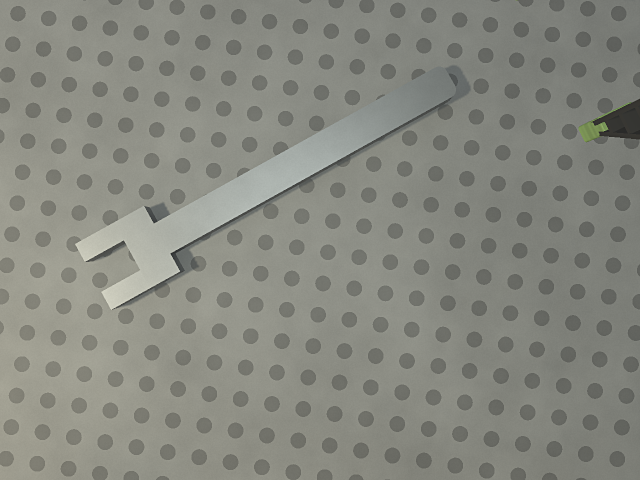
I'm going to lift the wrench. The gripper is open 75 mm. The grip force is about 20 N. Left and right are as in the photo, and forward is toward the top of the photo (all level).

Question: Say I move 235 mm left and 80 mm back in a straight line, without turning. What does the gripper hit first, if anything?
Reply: Nothing
